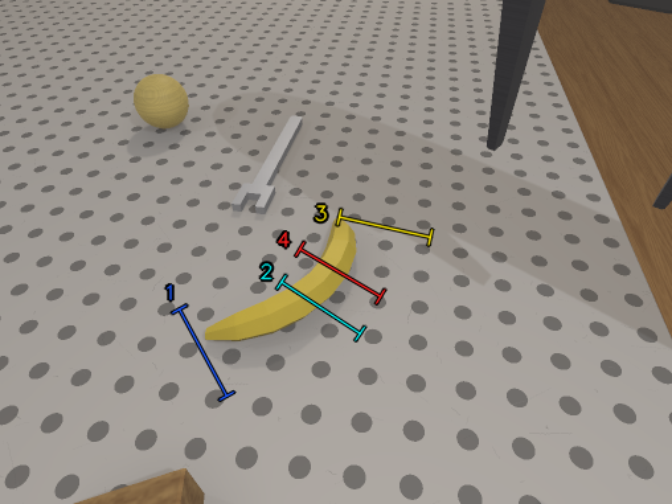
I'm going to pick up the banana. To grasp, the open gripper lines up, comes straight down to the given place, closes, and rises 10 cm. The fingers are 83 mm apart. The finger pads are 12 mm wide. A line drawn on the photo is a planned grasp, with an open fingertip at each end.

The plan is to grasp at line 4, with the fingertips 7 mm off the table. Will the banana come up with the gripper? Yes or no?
Yes
